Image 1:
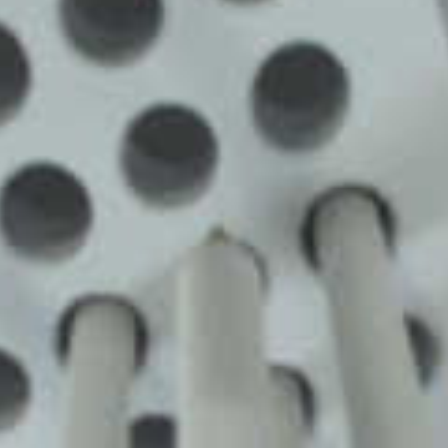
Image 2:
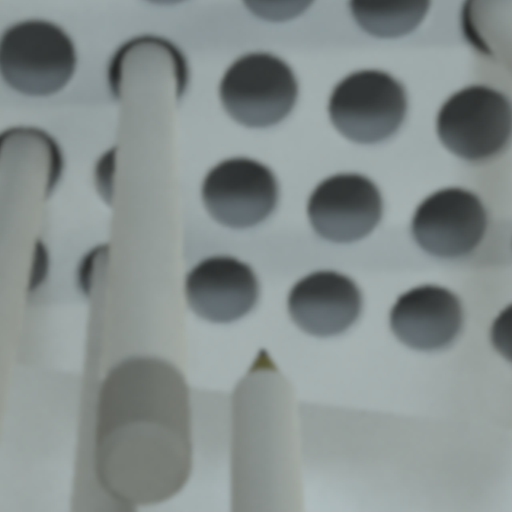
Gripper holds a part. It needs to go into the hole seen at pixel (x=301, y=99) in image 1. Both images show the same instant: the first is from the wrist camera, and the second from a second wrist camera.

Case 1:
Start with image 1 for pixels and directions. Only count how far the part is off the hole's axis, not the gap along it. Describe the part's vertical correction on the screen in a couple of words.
Move it up
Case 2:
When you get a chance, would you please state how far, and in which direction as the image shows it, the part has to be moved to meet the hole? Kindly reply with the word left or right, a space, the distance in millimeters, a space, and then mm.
right 11 mm
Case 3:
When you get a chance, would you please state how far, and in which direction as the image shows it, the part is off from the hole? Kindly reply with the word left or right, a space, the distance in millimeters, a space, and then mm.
left 11 mm
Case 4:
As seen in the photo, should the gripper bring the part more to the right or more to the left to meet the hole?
It should bring it more to the right.
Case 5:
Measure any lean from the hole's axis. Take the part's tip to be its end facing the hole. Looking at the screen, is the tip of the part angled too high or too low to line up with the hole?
Too high
